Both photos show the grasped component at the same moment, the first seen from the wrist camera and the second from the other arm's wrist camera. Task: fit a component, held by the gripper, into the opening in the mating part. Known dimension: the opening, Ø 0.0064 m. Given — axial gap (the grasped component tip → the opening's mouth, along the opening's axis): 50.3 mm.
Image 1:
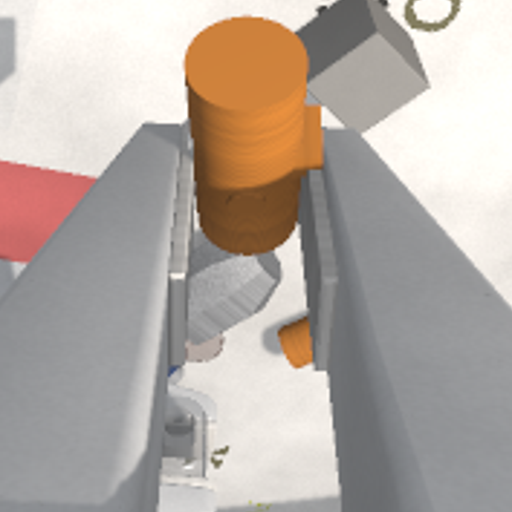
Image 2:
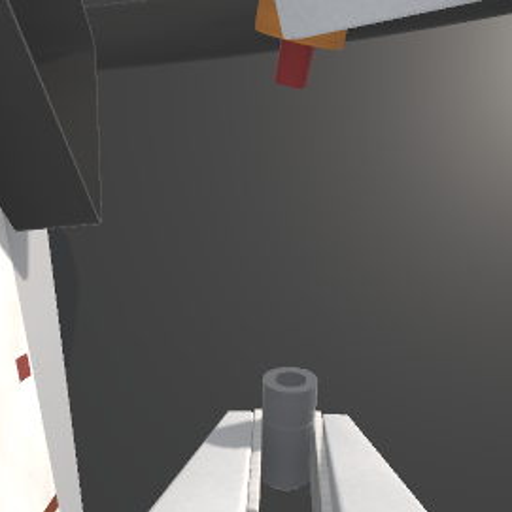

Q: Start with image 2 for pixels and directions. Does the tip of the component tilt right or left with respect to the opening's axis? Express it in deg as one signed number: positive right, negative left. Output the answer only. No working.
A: -10
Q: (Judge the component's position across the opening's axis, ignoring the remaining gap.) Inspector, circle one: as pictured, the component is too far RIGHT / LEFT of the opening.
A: Left
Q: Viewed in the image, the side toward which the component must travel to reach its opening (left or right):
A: Right
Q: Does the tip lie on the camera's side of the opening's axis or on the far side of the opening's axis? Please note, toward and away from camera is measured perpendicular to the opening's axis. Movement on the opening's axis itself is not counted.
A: Far side
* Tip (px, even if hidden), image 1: (248, 235)
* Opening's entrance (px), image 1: (177, 421)
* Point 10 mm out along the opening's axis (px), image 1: (177, 391)
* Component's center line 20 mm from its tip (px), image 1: (247, 160)
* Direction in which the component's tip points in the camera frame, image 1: [0.06, 0.55, 0.83]
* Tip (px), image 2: (289, 84)
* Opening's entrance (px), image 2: (290, 379)
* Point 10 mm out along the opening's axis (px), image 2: (292, 332)
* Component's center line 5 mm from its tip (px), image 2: (296, 50)
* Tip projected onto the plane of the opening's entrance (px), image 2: (278, 354)
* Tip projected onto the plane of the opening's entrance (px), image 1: (237, 411)
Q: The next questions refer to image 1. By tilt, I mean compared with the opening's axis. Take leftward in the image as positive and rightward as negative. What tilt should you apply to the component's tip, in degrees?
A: 3°
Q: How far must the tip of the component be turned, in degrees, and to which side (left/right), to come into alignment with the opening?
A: 3 degrees, left
